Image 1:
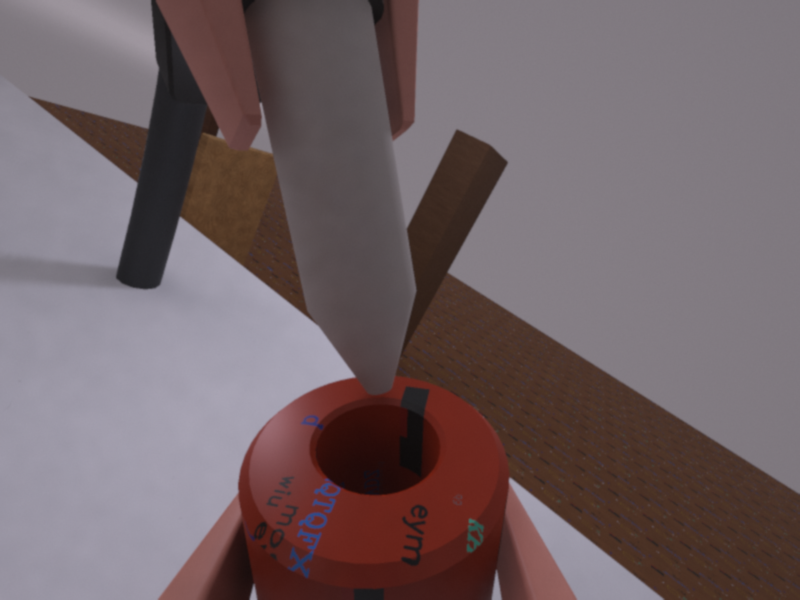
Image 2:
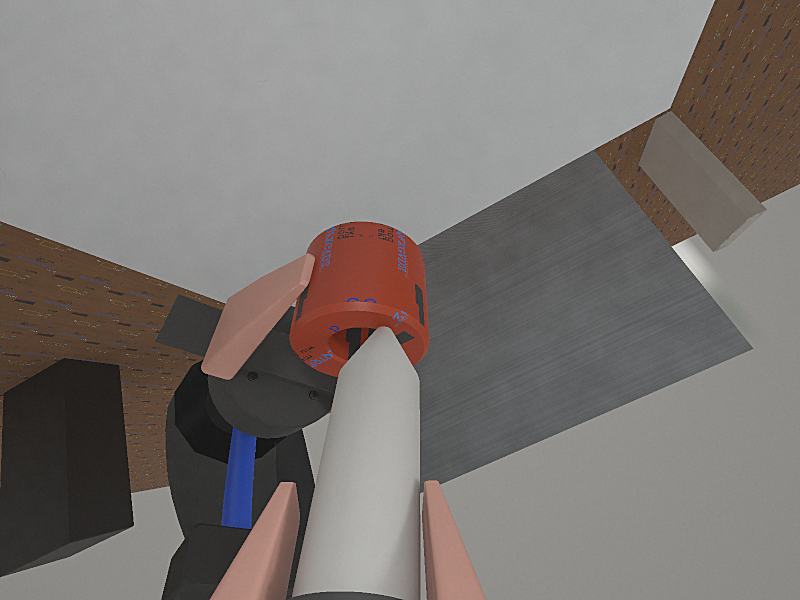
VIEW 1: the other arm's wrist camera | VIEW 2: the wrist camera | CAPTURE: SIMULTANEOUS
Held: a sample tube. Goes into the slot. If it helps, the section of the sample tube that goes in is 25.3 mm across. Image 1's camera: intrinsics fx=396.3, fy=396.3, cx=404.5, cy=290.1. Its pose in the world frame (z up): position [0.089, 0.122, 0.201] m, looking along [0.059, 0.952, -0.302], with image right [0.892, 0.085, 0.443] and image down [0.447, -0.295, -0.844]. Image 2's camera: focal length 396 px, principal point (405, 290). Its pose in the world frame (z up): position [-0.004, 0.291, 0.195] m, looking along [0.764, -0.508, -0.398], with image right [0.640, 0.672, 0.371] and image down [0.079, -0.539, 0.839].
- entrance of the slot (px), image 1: (378, 438)
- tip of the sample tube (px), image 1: (379, 388)
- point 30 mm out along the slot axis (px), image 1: (377, 307)
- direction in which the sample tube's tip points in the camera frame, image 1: [0.16, 0.97, 0.21]
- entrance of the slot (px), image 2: (362, 348)
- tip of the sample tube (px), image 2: (383, 333)
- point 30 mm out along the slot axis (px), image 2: (357, 425)
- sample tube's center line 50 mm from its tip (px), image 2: (370, 465)
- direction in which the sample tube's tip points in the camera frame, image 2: [0.03, -0.59, 0.81]
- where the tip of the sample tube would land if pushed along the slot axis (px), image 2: (383, 329)
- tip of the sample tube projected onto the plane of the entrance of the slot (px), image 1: (379, 394)
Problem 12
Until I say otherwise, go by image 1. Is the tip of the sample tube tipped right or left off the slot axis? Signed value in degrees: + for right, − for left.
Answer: 10
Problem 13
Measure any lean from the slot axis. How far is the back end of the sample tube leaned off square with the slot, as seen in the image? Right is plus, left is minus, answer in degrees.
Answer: -10°
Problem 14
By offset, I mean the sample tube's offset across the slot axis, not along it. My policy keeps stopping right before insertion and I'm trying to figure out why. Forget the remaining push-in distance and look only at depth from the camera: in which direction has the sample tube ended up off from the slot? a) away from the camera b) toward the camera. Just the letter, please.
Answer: a
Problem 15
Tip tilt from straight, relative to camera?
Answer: 10° toward the camera.
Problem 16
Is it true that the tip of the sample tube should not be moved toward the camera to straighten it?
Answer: Yes
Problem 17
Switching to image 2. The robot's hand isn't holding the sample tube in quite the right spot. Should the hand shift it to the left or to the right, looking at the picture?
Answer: It should shift it to the left.
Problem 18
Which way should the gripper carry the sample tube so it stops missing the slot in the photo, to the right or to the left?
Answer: It should carry it to the left.
